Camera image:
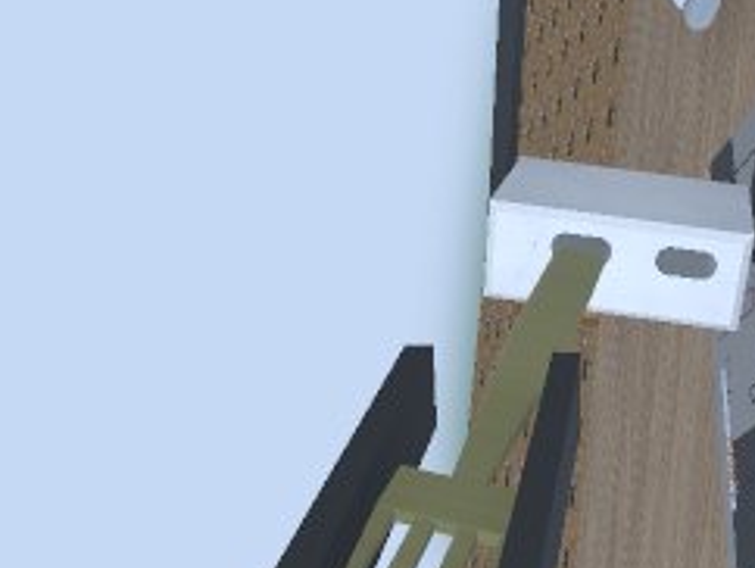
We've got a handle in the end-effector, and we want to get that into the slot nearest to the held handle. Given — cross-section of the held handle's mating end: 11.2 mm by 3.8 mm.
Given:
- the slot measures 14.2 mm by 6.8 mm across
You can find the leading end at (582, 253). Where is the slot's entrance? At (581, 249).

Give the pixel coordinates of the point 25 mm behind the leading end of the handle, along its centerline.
(563, 291)
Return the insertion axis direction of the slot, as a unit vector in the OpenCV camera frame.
[0.12, -0.43, 0.90]
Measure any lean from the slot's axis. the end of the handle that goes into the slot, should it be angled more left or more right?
left
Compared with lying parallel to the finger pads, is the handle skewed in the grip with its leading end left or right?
Right
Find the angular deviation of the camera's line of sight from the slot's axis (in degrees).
19
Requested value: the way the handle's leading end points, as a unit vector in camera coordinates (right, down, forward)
[0.15, -0.42, 0.89]
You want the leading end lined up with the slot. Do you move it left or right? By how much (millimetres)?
0 mm
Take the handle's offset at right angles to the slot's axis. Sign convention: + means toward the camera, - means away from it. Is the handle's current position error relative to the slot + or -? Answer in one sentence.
The error is +.
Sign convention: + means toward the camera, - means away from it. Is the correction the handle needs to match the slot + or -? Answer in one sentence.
The correction is -.
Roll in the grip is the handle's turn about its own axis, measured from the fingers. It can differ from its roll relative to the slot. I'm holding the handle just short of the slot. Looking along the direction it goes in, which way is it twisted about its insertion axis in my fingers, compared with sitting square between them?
Clockwise
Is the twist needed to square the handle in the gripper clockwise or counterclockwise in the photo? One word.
counterclockwise
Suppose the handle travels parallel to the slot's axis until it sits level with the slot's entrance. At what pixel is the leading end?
(587, 237)
